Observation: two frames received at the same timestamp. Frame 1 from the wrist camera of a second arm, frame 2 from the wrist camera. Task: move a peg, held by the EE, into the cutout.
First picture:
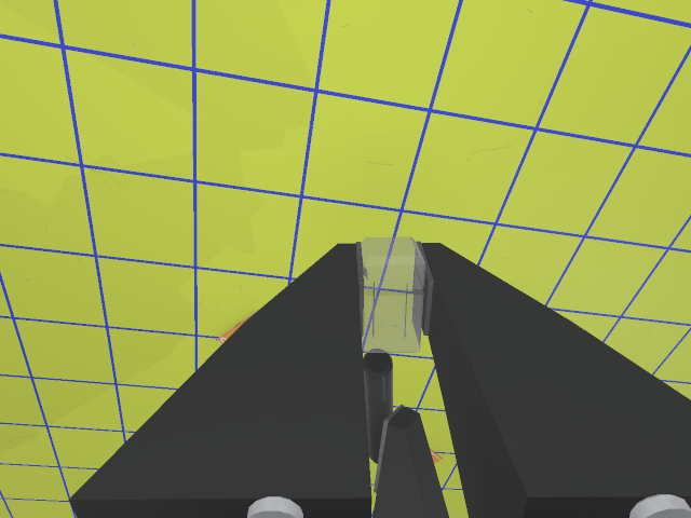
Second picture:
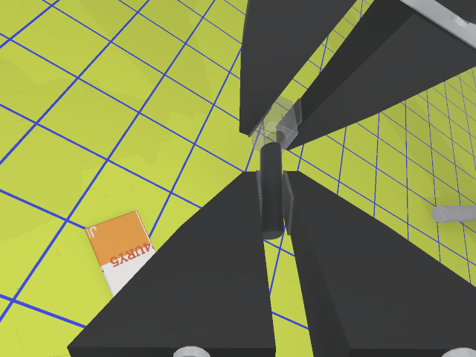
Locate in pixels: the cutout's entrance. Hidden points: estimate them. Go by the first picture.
(388, 336)
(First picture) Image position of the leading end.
(377, 360)
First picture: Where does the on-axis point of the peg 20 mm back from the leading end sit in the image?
(379, 412)
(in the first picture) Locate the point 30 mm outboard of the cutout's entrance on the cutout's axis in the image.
(385, 430)
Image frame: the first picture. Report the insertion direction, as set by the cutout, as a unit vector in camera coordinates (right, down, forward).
[-0.01, -0.93, -0.37]
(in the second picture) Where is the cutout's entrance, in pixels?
(274, 141)
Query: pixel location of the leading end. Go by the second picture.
(270, 148)
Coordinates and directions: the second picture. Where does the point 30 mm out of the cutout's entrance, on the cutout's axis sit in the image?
(280, 196)
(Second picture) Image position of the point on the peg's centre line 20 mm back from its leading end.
(271, 192)
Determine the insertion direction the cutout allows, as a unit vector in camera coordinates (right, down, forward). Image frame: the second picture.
[0.02, -0.75, 0.67]
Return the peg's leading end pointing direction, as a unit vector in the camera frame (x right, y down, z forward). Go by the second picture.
[0.05, -0.86, 0.51]
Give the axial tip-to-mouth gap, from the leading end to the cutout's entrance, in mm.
6.7
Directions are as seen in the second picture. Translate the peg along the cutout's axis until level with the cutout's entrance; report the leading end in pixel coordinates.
(269, 137)
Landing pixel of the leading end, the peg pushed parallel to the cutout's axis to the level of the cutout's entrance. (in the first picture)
(377, 337)
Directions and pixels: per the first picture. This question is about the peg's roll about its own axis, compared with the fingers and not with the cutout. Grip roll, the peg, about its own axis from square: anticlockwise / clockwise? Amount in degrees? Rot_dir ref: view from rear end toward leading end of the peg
28 degrees clockwise
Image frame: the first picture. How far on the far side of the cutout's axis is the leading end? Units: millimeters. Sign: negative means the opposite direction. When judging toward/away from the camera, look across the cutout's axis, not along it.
-1.0
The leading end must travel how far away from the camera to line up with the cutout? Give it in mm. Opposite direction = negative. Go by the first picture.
1.0
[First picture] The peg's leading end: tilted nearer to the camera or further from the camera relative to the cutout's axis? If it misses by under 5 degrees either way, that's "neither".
Nearer
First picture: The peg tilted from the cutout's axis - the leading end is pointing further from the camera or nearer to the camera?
Nearer
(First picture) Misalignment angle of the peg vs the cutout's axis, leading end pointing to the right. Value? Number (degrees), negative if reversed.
-2
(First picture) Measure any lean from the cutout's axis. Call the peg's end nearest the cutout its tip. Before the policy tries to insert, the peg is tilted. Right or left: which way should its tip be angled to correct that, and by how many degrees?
Right, 2 degrees
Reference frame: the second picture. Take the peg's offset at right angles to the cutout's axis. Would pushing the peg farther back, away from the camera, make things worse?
No
